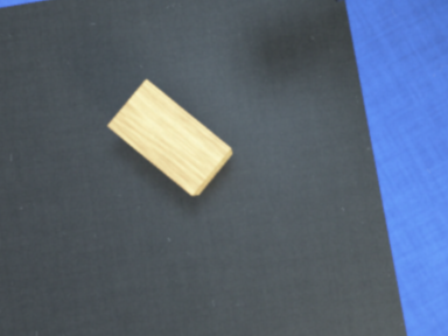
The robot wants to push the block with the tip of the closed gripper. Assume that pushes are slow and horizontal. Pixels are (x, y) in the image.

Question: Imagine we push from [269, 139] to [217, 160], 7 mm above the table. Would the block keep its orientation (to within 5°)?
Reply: No

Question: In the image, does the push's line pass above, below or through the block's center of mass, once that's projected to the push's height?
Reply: Below it
